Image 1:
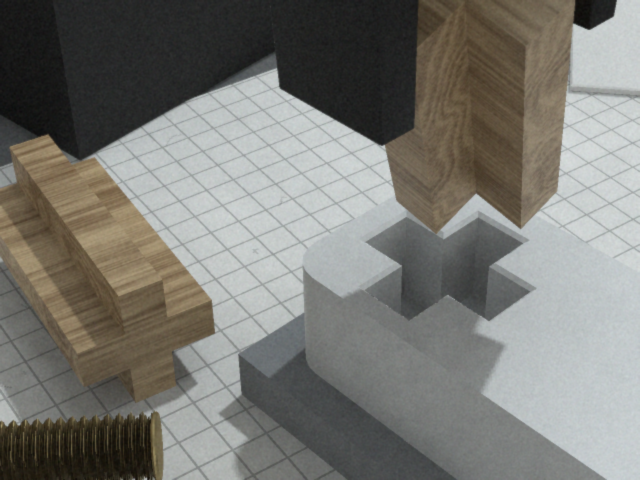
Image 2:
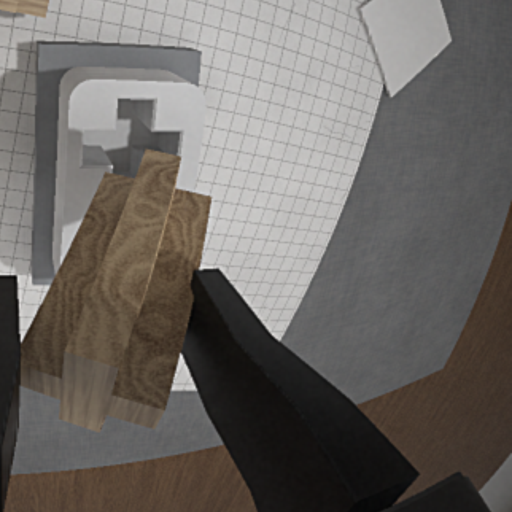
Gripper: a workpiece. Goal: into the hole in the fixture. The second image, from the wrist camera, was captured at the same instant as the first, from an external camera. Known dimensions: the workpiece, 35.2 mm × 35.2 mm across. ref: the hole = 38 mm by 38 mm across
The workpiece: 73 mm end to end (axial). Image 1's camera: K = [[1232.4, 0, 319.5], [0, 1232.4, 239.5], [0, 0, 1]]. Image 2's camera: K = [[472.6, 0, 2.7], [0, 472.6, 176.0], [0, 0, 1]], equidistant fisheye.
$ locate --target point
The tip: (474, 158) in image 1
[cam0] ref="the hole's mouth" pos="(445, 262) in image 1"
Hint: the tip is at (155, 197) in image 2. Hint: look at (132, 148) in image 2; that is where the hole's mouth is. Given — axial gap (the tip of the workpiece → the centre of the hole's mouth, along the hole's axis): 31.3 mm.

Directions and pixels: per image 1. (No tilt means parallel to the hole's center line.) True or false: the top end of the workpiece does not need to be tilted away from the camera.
False
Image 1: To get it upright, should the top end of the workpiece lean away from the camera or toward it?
away
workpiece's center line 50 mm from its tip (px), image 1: (466, 34)
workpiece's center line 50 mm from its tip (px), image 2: (114, 320)
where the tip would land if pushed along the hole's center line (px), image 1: (465, 274)
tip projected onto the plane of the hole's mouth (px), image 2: (132, 163)
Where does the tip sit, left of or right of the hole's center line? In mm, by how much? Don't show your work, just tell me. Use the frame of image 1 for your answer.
right, 5 mm
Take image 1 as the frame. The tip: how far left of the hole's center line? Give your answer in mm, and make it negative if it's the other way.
-5
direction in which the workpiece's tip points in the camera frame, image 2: [0.43, -0.58, 0.69]
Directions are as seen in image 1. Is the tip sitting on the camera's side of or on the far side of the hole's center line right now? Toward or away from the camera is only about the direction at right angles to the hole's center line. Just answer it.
camera's side
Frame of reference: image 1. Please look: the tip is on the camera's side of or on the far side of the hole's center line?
camera's side
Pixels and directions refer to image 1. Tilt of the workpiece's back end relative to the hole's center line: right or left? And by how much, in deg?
left, 3°
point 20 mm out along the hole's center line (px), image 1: (449, 191)
